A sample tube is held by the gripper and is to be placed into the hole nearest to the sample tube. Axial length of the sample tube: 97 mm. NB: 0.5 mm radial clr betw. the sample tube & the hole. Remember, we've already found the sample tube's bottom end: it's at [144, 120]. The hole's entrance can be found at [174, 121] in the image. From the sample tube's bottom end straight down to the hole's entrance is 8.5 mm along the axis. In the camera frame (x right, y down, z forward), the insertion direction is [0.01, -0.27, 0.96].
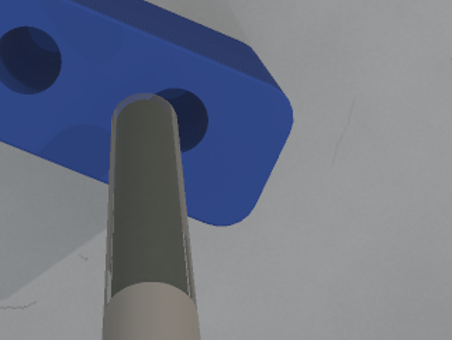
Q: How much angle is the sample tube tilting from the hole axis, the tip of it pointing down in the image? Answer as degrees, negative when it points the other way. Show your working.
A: Tip at [144, 120]
30 mm back along its center line: [147, 225]
If it were straight, that would be at [143, 176]
The difference has a component of 50.6 px down in the image
At about 7.49 px/mm, that's 50.6 / 7.49 = 6.8 mm
Its tail end leans asin(6.8 / 30) = 13° that way, so its tip points up in the image
So: -13
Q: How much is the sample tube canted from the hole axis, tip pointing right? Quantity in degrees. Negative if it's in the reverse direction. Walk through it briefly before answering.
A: Tip at [144, 120]
30 mm back along its center line: [147, 225]
If it were straight, that would be at [143, 176]
The difference has a component of 4.7 px right
At about 7.89 px/mm, that's 4.7 / 7.89 = 0.6 mm
Its tail end leans asin(0.6 / 30) = 1° that way, so its tip points left
So: -1
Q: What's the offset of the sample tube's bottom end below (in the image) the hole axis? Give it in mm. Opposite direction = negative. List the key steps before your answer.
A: Tip at [144, 120], hole at [174, 121]
Gap along the axis ≈ 8.5 mm
Pushed straight in, it lands at [144, 108]
Its miss has a component of 13.1 px up in the image
Scale that way ≈ 5.81 px/mm
Offset = 13.1 / 5.81 = 2.3 mm
So: -2.3
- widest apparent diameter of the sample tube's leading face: 59 px
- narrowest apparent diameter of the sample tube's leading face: 52 px
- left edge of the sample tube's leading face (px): [114, 120]
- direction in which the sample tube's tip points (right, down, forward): [-0.01, -0.48, 0.88]
